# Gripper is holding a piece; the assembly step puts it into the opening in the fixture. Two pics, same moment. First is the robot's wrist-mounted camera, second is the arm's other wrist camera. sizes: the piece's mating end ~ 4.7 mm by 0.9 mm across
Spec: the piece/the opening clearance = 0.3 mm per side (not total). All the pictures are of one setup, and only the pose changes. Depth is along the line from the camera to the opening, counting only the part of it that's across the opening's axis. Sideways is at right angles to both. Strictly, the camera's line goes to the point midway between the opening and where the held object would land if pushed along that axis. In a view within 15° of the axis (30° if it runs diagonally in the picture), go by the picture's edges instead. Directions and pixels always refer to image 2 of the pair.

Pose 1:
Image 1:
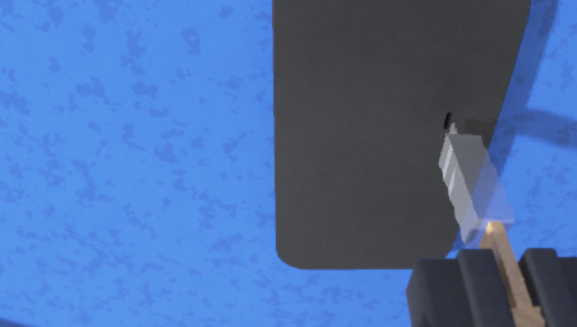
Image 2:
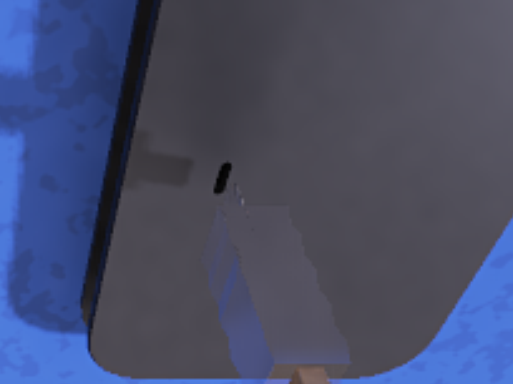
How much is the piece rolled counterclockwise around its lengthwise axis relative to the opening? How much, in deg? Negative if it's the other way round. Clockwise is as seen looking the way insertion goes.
0

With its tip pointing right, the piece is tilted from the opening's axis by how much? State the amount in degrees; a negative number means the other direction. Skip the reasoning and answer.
0

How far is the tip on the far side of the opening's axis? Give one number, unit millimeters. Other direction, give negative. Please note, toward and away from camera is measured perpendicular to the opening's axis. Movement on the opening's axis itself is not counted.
0

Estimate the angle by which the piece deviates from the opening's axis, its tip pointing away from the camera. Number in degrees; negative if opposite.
0
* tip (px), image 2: [228, 196]
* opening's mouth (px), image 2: [222, 178]

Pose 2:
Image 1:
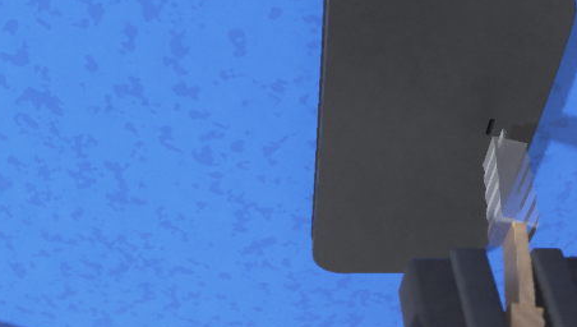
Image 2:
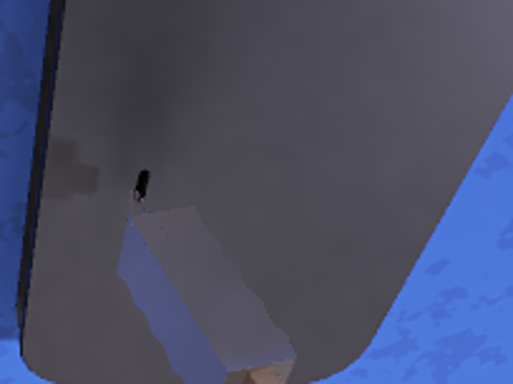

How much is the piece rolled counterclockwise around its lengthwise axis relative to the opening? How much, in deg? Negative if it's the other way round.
0

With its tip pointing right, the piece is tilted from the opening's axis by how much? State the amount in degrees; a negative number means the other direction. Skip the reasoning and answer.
-13
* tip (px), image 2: [130, 202]
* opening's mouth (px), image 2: [141, 186]

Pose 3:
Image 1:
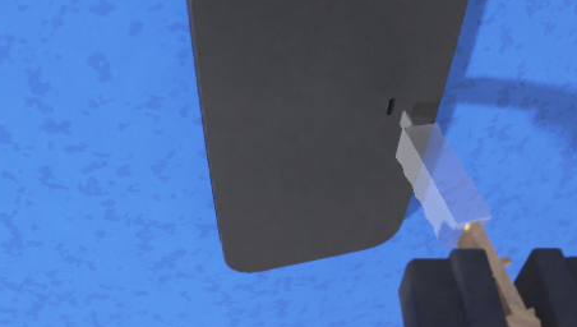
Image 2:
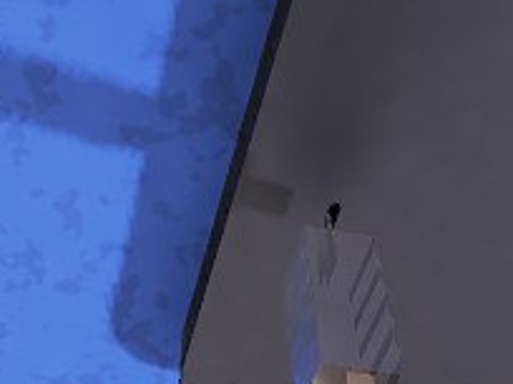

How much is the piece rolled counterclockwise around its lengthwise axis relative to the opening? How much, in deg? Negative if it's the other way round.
0

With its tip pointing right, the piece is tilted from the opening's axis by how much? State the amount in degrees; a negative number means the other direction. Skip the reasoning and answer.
0

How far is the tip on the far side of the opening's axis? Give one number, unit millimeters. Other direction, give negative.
-1
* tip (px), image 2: [321, 227]
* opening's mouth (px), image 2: [330, 219]

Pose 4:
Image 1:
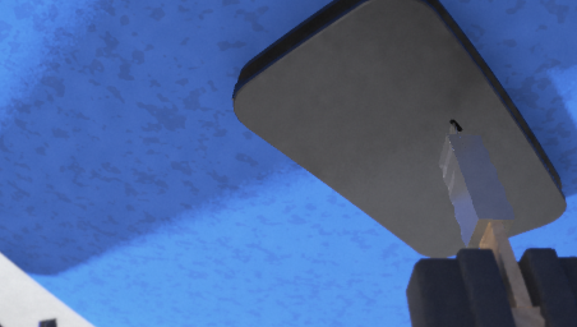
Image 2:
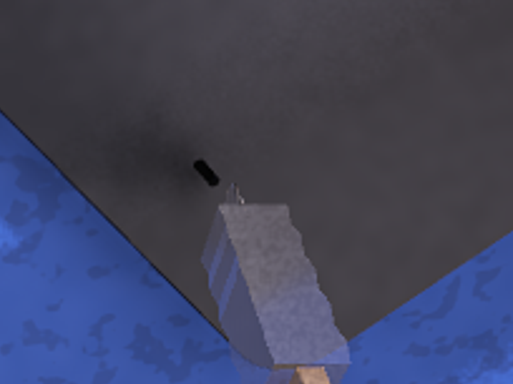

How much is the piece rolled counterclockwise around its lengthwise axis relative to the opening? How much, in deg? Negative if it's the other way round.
-44

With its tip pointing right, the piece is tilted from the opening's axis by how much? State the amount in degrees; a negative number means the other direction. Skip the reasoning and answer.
+11

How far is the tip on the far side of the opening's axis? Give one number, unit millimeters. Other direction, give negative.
+3

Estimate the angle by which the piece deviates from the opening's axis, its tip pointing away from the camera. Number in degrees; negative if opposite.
-5
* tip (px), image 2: [228, 196]
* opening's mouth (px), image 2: [206, 173]
